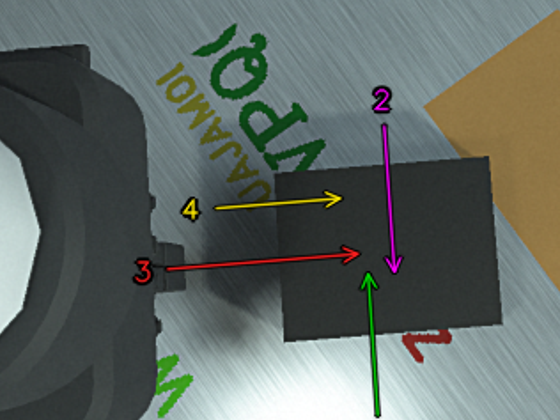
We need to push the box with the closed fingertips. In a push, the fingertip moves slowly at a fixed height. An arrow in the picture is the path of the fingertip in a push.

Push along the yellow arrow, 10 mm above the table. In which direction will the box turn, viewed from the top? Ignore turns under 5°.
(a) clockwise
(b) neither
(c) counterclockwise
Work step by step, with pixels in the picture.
The push goes from [215, 208] to [339, 198].
In the picture, it goes mostly right.
The center of mass is at [390, 250].
The push's line passes above the center of mass.
Pushing right, above the center of mass, turns it clockwise.
Answer: a
